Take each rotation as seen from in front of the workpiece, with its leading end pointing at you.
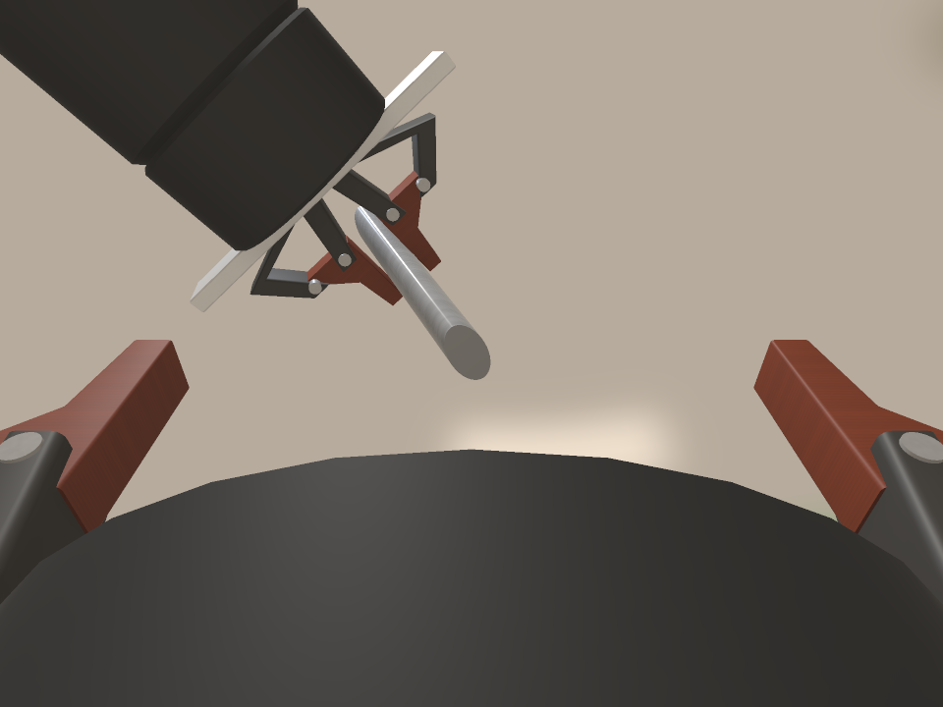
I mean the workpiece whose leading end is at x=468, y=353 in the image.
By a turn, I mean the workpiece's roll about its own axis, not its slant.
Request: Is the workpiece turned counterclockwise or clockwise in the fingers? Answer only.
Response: clockwise

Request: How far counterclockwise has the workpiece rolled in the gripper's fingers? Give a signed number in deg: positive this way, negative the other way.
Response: -11
